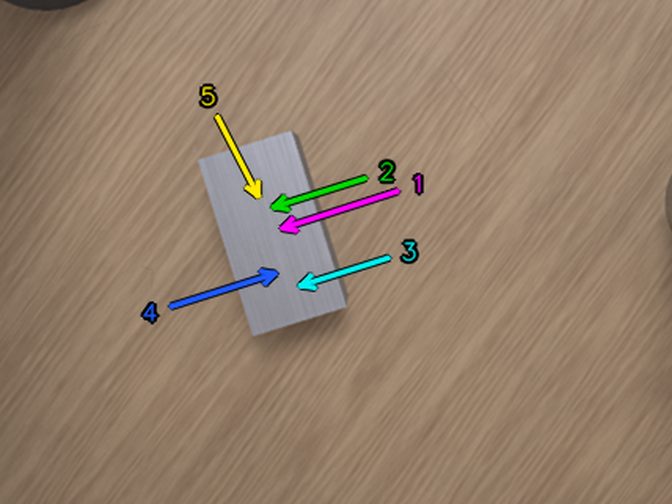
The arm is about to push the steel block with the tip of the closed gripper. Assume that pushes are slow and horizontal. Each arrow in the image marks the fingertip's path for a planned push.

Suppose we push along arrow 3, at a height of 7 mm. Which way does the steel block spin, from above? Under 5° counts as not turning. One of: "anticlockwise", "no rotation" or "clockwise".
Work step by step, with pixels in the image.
The push goes from (388, 258) to (300, 285).
In the image, it goes mostly left.
The center of mass is at (276, 230).
The push's line passes below the center of mass.
Pushing left, below the center of mass, turns it clockwise.
Answer: clockwise
